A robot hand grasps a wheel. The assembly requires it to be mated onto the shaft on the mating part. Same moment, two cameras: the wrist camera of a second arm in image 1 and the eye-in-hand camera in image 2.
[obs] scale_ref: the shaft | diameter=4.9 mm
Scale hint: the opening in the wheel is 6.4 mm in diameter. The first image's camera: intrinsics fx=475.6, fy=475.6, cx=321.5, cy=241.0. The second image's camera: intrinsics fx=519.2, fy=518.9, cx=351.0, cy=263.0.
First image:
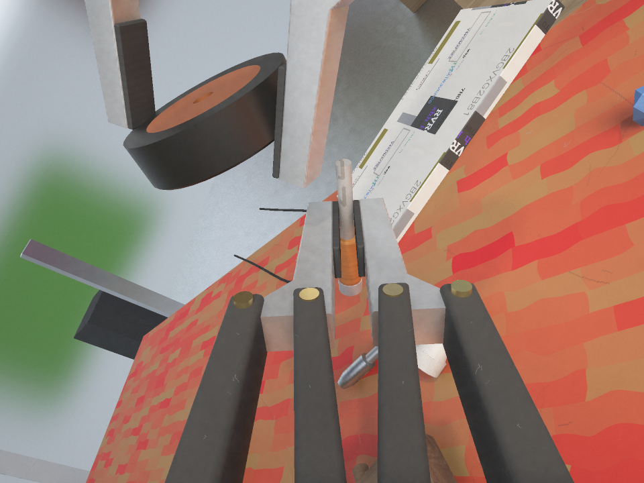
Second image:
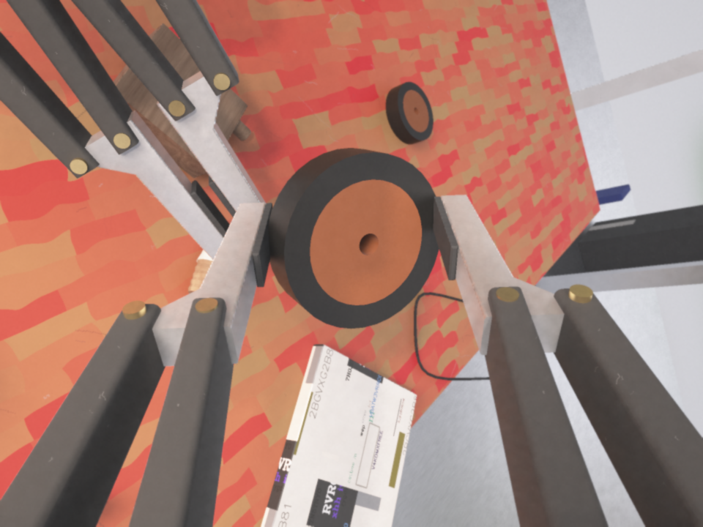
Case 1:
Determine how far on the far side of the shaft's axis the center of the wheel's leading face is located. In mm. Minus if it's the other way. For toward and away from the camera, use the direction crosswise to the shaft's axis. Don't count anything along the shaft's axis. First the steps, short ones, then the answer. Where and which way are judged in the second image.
The second image: leading end at (345, 233), shaft at (249, 269)
The first image: leading end at (228, 139), shaft at (343, 162)
Let g be the gap along the axis, d the offset away from the second image's camera, and s the offset to the right in the second image
s ≈ 31.7 mm
In the second image it looks -12.8 mm out along the axis: 0.42 g + 0.89 d - 0.2 s = -12.8
In the first image it looks 9.0 mm out along the axis: 0.86 g + 0.46 d + 0.2 s = 9.0
Solving: g = 9.3 mm, d = -11.7 mm
Answer: -11.7
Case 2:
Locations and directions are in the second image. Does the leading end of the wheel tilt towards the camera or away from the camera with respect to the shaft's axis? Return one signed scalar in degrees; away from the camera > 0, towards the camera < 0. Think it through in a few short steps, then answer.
Leading end at (345, 233)
10 mm back along its center line: (362, 241)
If it were straight, that would be at (350, 245)
The difference has a component of 1.9 px towards the camera
At about 3.18 px/mm, that's 1.9 / 3.18 = 0.6 mm
Its tail end leans asin(0.6 / 10) = 3° that way, so its leading end points away from the camera
Answer: +3
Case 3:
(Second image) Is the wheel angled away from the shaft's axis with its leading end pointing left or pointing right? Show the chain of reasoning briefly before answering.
Leading end at (345, 233)
10 mm back along its center line: (362, 241)
If it were straight, that would be at (350, 245)
The difference has a component of 11.9 px right
At about 3.43 px/mm, that's 11.9 / 3.43 = 3.5 mm
Its tail end leans asin(3.5 / 10) = 20° that way, so its leading end points left
Answer: left
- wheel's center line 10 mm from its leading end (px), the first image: (210, 110)
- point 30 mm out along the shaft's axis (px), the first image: (337, 63)
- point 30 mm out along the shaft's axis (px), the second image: (246, 314)
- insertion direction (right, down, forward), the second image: [-0.15, -0.41, 0.90]
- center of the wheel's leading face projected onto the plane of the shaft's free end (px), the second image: (341, 222)
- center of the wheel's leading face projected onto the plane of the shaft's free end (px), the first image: (234, 167)
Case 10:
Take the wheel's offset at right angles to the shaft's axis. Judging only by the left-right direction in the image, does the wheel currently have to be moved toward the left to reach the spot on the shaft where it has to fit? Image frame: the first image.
No
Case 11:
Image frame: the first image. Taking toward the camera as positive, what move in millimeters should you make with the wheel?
6.1 mm
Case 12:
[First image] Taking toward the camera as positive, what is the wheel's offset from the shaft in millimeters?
-6.1 mm
